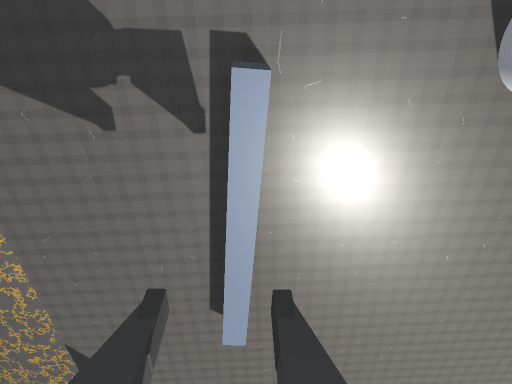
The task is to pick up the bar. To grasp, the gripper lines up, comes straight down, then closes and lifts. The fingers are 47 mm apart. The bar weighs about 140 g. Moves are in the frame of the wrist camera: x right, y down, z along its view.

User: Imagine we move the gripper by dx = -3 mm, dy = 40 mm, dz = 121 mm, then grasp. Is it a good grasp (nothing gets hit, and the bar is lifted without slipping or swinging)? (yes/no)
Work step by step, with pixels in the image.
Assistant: Open fingertips: (206, 295) and (260, 295)
Their height above the table: 20 mm
Way in: clear.
The fingers overlap it by 11 mm from their tips.
Width at the pads: 21 mm
Once gripped, the pads press on it head-on.
Weight: about 140 g
Center of mass: (240, 230), 66 mm horizontally from the middle of where it's gripped
The pads can hold that.
Answer: yes
